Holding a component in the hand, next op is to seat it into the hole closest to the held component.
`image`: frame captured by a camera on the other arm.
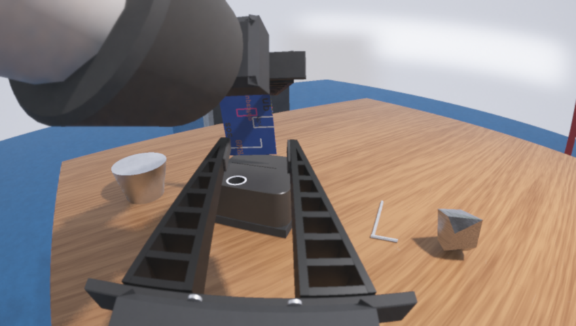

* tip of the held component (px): (252, 154)
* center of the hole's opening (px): (253, 165)
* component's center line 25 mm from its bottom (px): (249, 134)
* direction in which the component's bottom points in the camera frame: [0.07, 0.85, 0.53]
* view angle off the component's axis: 60°
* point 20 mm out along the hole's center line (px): (252, 148)
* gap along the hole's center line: 12.0 mm
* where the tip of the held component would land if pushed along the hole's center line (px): (253, 164)
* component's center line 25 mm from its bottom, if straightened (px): (251, 133)
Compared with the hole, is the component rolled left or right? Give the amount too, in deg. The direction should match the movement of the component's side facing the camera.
right, 14°
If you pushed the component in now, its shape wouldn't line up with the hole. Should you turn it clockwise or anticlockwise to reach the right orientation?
Turn it clockwise.
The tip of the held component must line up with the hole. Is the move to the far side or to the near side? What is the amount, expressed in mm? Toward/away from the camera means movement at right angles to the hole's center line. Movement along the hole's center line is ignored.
Unclear from this view: probably between 10.0 mm to the near side and 2.0 mm to the far side. A closer look or another angle would help.
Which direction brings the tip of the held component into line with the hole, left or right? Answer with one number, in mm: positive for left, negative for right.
-0.2
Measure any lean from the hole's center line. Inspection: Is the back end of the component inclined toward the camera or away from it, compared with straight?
The back end is inclined 9° toward the camera.
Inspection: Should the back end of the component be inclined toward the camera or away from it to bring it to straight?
The back end should be inclined 9° away from the camera.
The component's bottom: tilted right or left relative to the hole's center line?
right
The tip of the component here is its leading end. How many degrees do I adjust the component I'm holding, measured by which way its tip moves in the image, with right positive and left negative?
-4°
